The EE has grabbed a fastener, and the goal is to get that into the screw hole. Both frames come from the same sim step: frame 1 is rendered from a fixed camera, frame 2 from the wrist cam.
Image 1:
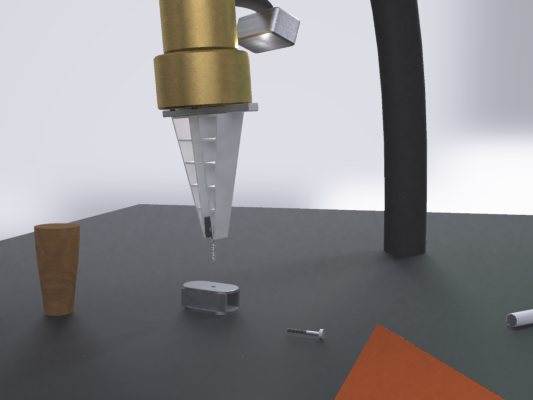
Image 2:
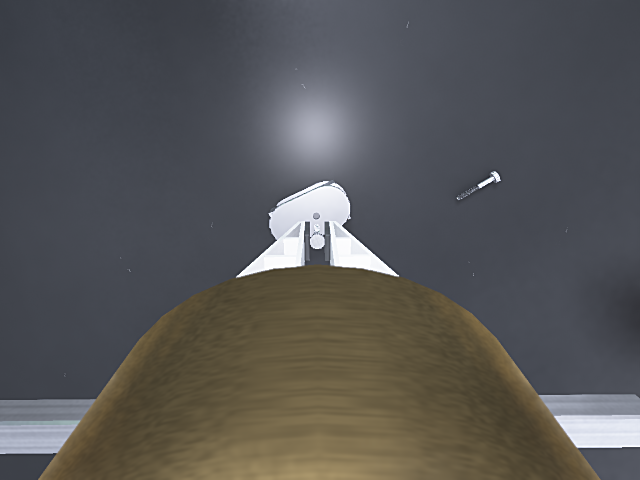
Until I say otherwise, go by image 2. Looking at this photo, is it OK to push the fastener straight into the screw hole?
Yes. It's lined up and straight, so guide it straight in.
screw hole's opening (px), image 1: [213, 286]
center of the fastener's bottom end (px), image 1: [213, 260]
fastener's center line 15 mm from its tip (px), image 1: [213, 242]
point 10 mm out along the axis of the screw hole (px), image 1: [213, 274]
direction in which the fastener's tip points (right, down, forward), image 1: [-0.02, 0.99, 0.10]
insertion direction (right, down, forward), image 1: [-0.01, 1.00, 0.09]
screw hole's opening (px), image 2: [316, 216]
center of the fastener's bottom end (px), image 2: [316, 226]
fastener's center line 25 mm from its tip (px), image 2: [317, 240]
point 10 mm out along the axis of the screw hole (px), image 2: [316, 220]
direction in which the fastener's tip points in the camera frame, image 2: [-0.02, -0.30, 0.95]
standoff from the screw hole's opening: 22.5 mm
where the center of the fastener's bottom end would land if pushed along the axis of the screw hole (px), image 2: [316, 216]
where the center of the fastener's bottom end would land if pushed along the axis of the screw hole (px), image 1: [213, 286]
